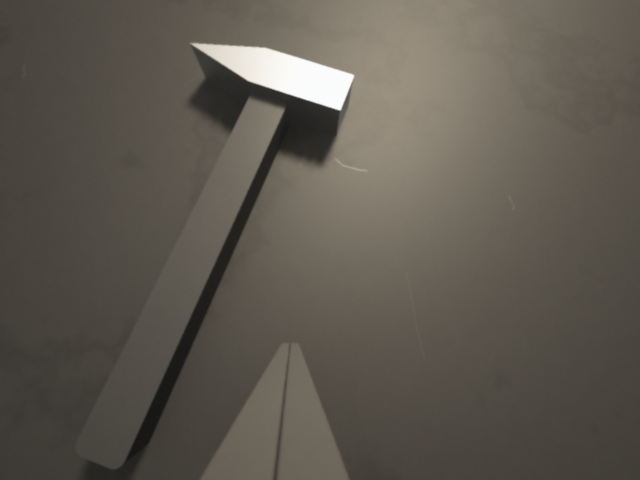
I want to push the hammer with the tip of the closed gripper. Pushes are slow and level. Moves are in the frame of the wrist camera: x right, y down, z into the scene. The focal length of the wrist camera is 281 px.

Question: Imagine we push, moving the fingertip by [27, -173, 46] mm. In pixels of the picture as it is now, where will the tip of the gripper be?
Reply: [340, 43]

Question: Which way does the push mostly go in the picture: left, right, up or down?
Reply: up

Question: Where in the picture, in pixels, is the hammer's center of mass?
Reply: [276, 105]

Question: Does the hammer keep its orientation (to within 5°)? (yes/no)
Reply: no

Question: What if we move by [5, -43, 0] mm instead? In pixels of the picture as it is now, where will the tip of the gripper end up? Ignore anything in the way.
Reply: [301, 253]

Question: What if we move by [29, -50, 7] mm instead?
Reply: [351, 238]

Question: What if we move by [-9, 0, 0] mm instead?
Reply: [271, 346]
